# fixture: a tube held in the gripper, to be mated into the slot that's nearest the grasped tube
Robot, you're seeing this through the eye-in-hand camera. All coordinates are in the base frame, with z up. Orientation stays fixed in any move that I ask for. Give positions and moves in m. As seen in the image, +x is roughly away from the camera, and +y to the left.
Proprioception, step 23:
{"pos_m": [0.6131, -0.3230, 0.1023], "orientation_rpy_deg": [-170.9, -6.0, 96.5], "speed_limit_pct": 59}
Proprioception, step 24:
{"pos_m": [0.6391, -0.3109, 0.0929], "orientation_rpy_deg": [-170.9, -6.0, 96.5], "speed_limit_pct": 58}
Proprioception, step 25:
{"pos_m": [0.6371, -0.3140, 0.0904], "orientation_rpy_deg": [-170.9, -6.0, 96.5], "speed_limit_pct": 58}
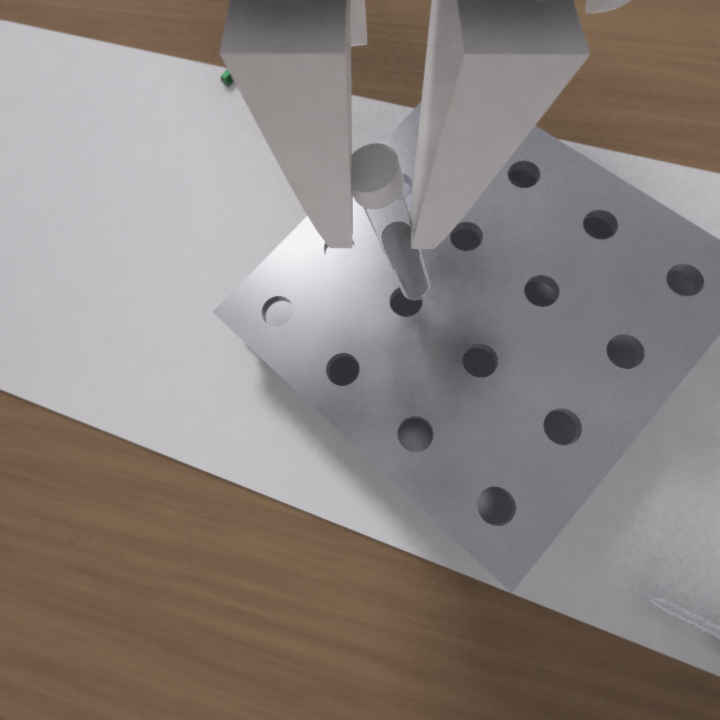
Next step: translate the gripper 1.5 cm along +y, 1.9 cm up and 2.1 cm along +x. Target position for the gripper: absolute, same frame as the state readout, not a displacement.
[0.6581, -0.2990, 0.1094]
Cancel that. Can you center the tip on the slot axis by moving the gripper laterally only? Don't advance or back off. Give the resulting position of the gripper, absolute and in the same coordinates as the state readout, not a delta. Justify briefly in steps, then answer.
Now at [0.6371, -0.3140, 0.0904]
Move by [0.0006, 0.0038, 0.0000]
x: 0.6371 + 0.0006 = 0.6377
y: -0.3140 + 0.0038 = -0.3102
z: 0.0904 + 0.0000 = 0.0904
So: [0.6377, -0.3102, 0.0904]
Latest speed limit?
58%
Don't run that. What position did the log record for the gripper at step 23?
[0.6131, -0.3230, 0.1023]
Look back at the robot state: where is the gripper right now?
[0.6371, -0.3140, 0.0904]
